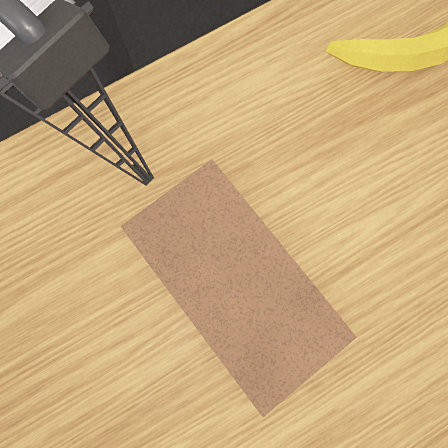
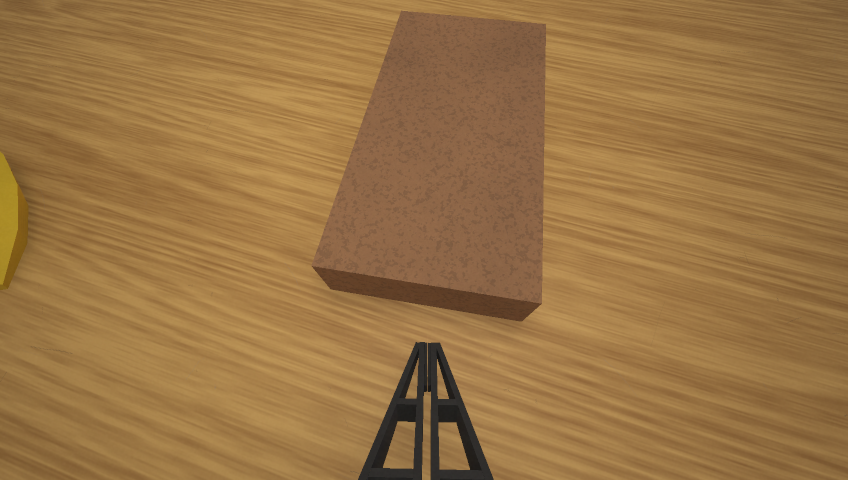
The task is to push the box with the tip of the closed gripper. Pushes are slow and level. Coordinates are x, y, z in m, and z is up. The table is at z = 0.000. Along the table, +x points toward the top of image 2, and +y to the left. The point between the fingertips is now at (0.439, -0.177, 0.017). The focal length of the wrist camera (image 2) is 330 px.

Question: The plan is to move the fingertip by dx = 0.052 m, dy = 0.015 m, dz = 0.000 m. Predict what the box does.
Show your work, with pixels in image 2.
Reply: The push goes from (427, 345) to (396, 236).
In image 2, it goes mostly up.
The center of mass is at (451, 140).
The push's line passes left of the center of mass.
Pushing up, left of the center of mass, turns it clockwise.
Answer: It slides, and turns clockwise by about 5° (seen from above).

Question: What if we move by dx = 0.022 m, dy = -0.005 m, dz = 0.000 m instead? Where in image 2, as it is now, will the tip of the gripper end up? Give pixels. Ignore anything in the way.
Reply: (439, 296)

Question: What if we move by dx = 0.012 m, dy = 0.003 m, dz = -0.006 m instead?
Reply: (422, 320)
